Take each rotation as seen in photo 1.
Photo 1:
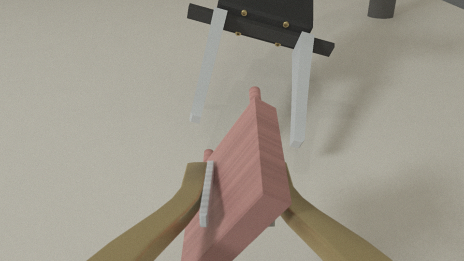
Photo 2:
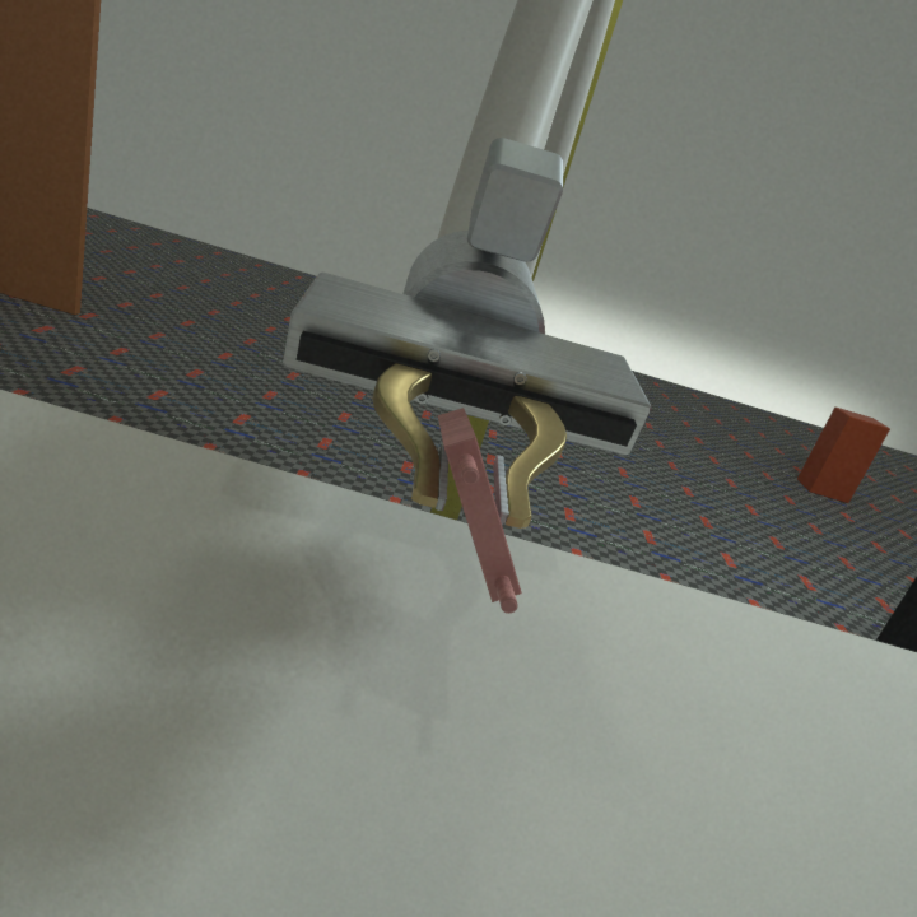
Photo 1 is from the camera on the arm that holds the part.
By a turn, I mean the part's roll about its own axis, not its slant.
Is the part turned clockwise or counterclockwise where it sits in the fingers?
clockwise
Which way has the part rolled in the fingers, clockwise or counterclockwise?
clockwise
